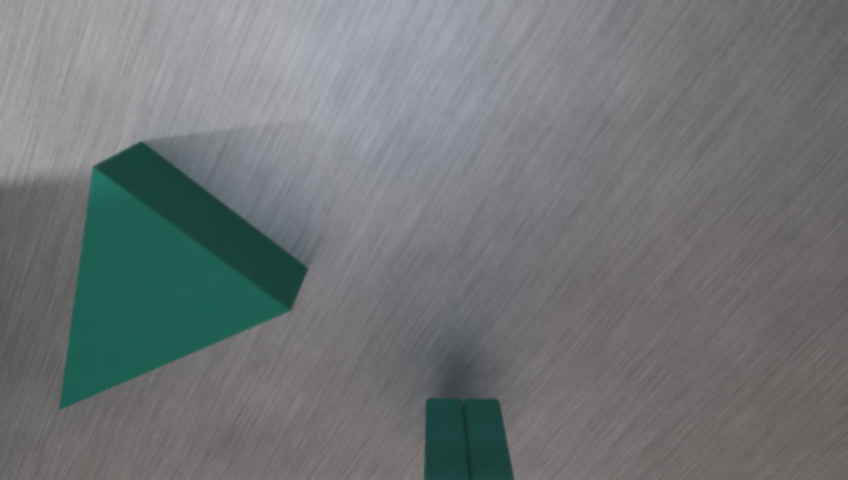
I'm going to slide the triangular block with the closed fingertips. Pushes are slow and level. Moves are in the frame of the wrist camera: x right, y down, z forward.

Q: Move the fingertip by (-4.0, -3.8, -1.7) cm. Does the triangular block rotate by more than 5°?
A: Yes

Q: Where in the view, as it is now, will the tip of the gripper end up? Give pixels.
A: (256, 271)

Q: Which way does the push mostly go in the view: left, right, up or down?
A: left
